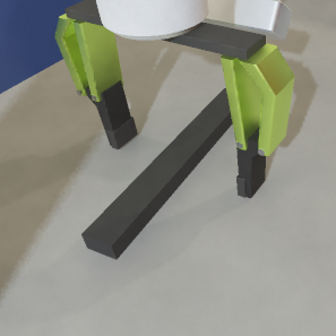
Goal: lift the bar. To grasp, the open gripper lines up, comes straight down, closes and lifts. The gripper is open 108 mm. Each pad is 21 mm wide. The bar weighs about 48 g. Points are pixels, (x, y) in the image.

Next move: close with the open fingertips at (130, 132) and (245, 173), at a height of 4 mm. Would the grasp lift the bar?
Yes.
